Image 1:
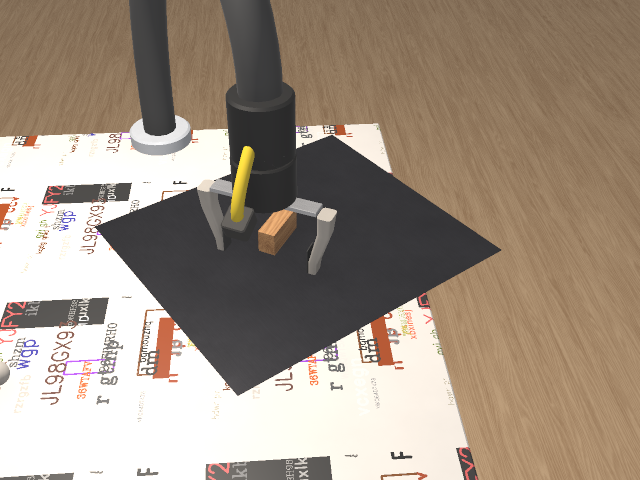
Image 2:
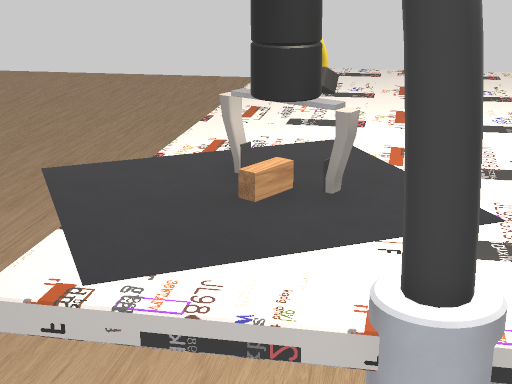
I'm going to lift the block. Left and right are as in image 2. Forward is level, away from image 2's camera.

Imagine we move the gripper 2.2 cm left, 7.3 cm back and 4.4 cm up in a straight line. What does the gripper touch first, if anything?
Nothing
